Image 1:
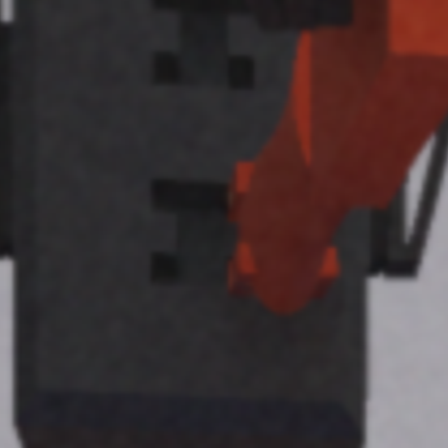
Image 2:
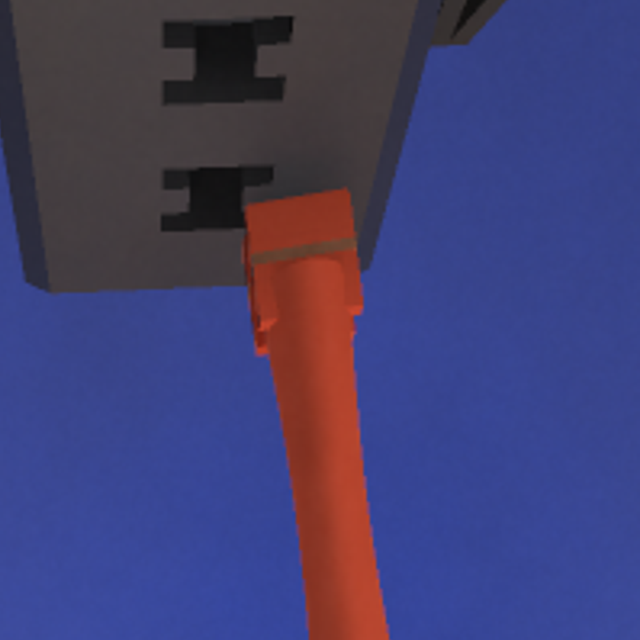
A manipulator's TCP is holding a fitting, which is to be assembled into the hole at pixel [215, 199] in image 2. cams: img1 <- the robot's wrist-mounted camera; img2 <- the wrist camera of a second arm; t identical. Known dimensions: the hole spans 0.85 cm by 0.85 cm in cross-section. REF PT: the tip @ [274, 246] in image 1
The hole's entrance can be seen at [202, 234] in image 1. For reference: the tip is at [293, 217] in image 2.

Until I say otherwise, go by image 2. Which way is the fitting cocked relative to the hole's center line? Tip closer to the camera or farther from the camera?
Closer
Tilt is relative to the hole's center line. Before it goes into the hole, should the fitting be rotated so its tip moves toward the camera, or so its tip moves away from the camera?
It should be rotated so its tip moves away from the camera.
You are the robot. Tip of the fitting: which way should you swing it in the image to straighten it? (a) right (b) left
a
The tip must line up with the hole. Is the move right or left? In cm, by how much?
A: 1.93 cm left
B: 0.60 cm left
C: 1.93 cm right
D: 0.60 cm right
B
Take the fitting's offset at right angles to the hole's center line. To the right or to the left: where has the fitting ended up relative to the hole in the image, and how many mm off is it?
To the right, 6.0 mm
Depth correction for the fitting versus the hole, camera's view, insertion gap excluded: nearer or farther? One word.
nearer
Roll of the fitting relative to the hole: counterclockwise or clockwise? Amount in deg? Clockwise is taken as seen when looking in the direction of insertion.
Counterclockwise, 2°
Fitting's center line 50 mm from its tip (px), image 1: [377, 34]
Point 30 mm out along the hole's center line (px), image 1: [196, 58]
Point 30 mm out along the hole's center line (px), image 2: [234, 586]
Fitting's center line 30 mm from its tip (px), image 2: [344, 608]
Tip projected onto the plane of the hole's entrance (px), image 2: [292, 204]
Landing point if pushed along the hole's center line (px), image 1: [274, 251]
